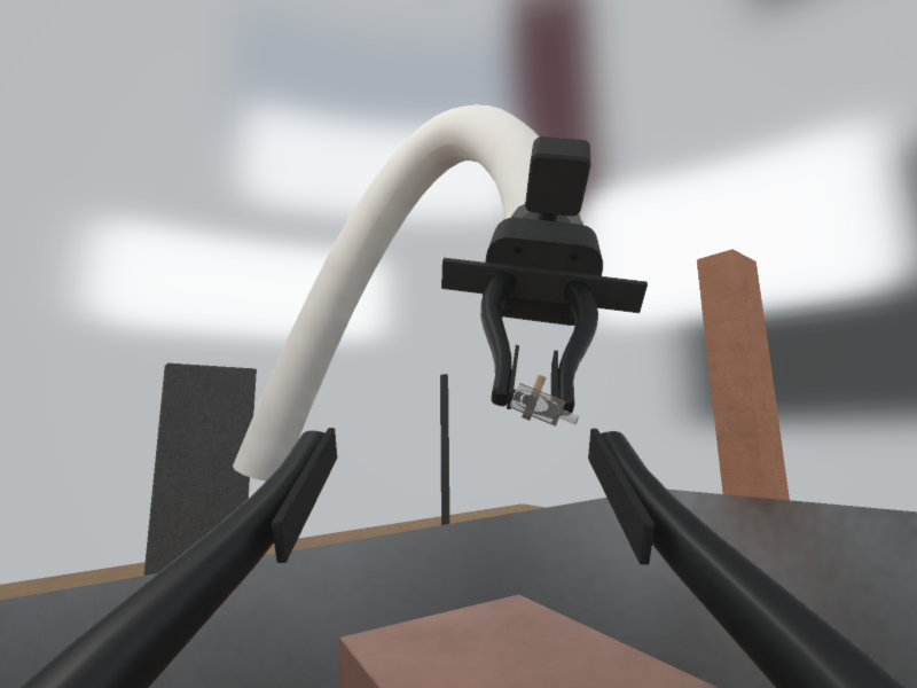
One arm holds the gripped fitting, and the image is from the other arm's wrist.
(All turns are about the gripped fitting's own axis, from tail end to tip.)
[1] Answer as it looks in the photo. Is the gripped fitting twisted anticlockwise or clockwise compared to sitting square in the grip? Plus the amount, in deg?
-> 14° clockwise
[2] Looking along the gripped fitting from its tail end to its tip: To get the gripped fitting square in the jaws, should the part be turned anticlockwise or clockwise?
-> clockwise
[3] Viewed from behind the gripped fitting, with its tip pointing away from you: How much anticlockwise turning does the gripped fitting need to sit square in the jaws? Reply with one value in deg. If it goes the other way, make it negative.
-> -14
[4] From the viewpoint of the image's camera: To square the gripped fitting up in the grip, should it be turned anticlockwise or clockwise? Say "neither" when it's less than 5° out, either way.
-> anticlockwise
